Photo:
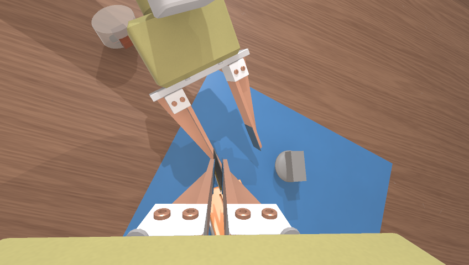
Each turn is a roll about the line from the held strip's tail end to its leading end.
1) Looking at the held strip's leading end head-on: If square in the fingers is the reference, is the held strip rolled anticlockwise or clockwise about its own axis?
Clockwise

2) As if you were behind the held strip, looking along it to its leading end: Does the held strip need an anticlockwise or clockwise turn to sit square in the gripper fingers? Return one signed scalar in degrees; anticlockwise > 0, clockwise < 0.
-19
